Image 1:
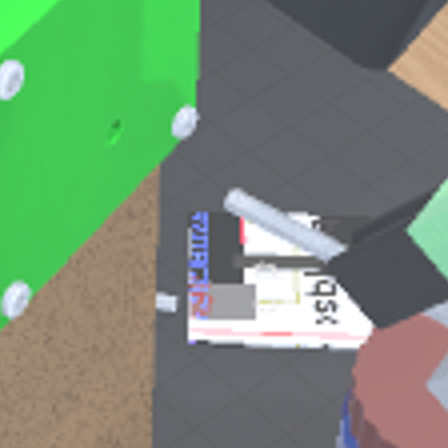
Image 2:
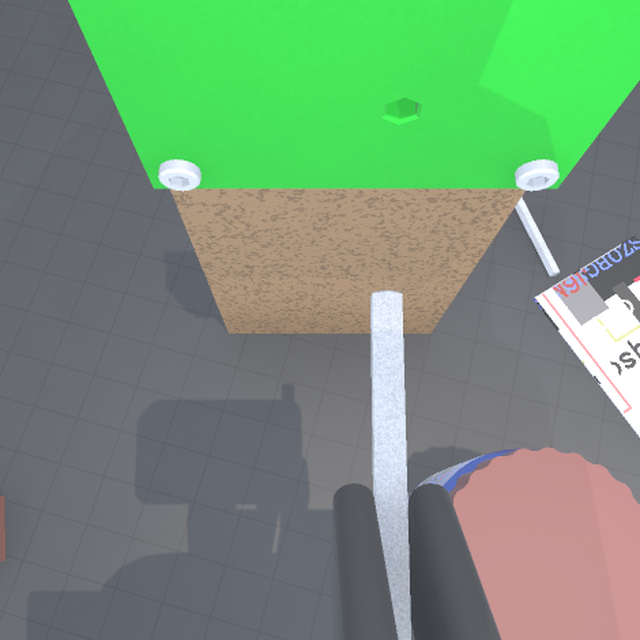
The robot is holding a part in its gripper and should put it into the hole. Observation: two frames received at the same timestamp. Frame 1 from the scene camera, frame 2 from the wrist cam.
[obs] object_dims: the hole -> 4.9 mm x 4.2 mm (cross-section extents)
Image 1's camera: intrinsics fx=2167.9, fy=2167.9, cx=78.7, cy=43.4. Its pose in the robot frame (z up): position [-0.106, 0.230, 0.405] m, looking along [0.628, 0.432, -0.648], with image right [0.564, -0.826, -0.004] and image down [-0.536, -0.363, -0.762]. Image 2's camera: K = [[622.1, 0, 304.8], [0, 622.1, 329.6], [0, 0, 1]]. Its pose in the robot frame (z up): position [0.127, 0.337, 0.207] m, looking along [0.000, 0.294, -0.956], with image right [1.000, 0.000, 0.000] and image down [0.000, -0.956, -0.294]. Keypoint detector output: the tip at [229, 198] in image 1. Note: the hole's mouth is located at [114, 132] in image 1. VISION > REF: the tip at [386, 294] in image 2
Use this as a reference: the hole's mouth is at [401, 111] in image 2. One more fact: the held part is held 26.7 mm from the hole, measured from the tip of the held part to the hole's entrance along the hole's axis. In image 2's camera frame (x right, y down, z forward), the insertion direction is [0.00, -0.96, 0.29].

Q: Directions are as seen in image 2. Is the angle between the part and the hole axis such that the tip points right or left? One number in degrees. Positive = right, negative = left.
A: +1.2
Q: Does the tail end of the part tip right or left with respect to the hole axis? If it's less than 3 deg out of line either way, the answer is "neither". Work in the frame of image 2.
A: neither
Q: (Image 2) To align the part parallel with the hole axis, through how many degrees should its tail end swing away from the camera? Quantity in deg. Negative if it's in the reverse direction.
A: -3.4
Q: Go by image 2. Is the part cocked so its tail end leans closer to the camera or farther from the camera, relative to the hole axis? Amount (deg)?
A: Farther, 3.4 deg
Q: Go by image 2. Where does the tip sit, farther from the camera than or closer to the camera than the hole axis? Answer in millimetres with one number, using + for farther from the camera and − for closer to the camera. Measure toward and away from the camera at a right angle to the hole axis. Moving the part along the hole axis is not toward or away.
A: -1
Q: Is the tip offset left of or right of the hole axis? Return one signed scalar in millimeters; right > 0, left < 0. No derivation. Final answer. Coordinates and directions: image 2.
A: -3
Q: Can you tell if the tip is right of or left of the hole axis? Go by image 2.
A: Left
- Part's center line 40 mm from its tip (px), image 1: [427, 302]
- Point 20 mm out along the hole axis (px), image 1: [207, 174]
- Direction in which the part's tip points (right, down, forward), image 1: [-0.82, -0.42, 0.40]
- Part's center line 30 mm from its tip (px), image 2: [391, 551]
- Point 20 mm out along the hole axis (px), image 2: [409, 245]
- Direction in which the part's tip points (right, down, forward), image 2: [0.01, -0.97, 0.23]
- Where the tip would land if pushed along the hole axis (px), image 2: [378, 110]
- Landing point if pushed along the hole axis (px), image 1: [104, 140]
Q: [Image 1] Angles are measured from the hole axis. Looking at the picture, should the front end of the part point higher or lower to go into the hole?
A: lower
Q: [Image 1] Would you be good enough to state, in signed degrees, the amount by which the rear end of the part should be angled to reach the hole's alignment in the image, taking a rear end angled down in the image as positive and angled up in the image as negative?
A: -2.9°
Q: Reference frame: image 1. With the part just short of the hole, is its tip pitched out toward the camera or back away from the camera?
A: Out toward the camera
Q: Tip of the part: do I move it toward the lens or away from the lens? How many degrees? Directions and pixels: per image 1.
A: Away from the lens, 2.2°
